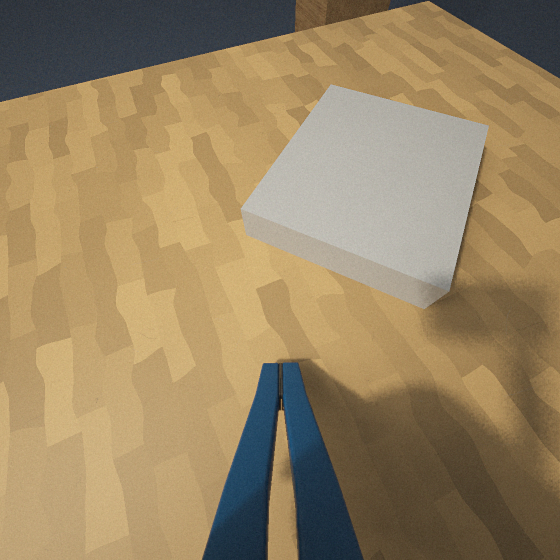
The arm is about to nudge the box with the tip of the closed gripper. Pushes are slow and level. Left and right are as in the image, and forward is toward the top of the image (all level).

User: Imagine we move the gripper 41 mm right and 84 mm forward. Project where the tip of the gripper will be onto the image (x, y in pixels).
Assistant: [342, 234]

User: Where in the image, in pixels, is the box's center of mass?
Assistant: [370, 179]

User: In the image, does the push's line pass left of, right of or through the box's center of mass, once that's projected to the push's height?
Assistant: Through it

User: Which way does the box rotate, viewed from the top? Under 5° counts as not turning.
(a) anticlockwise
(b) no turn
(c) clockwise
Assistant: b

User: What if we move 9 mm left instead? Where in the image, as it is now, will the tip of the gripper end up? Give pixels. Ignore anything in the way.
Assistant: [262, 370]
